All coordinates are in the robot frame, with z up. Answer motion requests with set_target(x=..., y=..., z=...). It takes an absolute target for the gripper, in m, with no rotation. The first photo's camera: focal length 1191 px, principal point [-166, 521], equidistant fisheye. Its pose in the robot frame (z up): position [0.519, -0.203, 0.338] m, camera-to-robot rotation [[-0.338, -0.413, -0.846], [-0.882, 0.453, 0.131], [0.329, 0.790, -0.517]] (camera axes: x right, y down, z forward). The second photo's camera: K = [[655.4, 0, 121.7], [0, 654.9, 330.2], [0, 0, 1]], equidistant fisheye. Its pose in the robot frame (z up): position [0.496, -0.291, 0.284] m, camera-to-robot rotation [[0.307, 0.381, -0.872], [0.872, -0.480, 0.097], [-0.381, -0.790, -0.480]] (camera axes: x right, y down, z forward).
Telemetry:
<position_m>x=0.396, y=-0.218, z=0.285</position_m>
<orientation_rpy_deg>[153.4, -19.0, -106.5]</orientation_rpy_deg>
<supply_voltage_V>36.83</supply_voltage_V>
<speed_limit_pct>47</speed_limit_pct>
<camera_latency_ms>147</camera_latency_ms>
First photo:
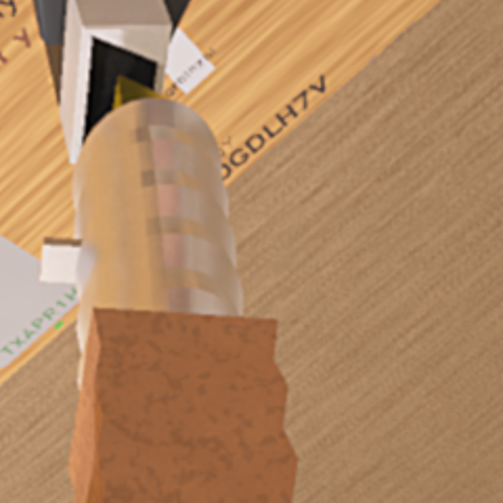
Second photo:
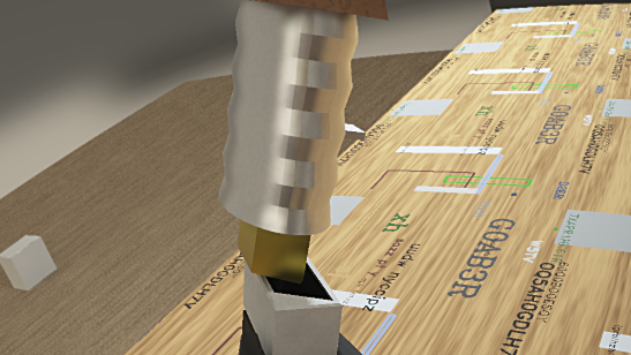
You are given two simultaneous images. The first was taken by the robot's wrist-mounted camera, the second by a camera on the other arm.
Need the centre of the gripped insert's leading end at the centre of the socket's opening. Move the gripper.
set_target(x=0.402, y=-0.216, z=0.283)
